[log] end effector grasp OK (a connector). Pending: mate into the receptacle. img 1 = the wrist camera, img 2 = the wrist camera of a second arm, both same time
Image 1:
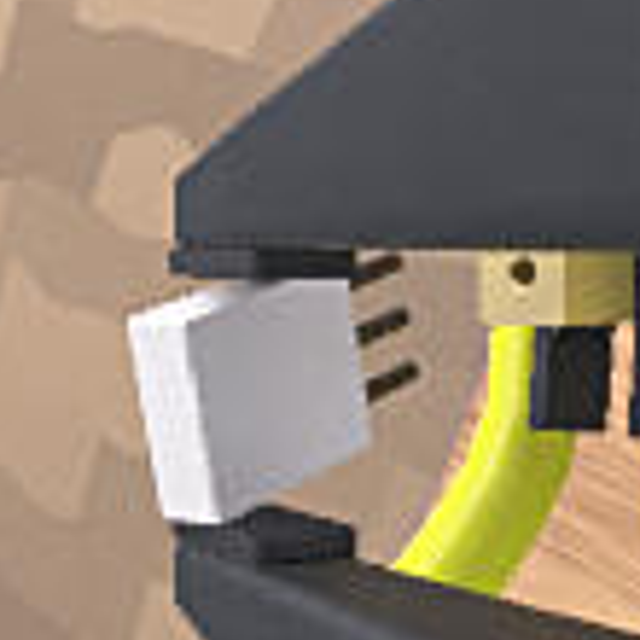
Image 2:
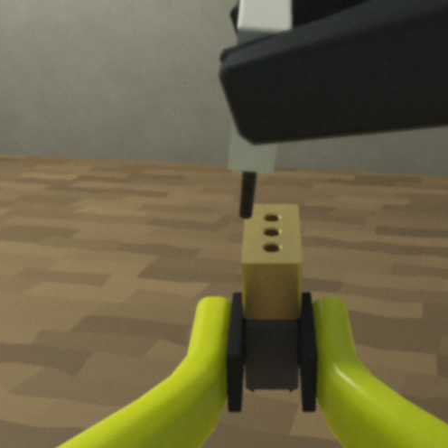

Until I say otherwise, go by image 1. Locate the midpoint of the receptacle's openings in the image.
[521, 217]
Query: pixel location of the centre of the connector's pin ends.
[402, 316]
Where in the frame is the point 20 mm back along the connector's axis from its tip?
[262, 382]
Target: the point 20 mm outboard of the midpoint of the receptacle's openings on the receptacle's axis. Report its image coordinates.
[376, 216]
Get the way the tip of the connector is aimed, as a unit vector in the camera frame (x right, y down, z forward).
[0.63, -0.23, 0.74]
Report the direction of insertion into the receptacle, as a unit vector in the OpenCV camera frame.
[0.72, 0.00, 0.69]
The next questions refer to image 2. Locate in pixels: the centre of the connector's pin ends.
[246, 192]
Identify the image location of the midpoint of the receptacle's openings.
[271, 231]
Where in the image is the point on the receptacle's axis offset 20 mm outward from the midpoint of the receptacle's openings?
[271, 123]
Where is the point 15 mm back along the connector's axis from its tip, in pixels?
[255, 109]
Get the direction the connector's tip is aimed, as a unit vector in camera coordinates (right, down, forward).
[-0.10, 0.70, 0.71]
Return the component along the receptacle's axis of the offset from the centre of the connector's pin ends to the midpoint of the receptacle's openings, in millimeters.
12.4
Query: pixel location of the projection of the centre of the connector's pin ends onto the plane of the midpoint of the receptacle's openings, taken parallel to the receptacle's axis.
[248, 259]
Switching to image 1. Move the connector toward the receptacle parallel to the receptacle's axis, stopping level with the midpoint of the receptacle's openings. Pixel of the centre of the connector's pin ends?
[489, 312]
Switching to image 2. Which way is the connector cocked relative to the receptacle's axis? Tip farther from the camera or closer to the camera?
Farther
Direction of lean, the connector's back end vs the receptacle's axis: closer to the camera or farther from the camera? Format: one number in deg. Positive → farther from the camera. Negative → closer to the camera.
-13.5
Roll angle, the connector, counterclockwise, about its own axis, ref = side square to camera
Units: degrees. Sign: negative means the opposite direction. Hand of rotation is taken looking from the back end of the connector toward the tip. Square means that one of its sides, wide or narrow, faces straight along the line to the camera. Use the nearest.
1.5
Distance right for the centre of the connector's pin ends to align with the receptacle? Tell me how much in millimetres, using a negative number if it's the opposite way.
4.0
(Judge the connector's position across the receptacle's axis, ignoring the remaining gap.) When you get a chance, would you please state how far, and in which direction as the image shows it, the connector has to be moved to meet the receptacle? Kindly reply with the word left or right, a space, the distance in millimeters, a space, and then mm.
right 4.0 mm
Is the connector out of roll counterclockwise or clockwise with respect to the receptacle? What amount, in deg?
0.0 degrees
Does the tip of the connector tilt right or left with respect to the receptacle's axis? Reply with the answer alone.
Left
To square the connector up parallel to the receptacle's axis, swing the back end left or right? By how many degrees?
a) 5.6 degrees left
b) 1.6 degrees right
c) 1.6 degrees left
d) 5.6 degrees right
a
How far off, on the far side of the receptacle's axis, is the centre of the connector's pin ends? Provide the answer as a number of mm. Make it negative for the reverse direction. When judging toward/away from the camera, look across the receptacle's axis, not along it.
-8.8
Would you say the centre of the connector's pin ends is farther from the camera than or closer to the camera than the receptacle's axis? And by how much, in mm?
8.8 mm closer
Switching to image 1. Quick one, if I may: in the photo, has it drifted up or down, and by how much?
Down, 8.8 mm
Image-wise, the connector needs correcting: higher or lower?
Higher
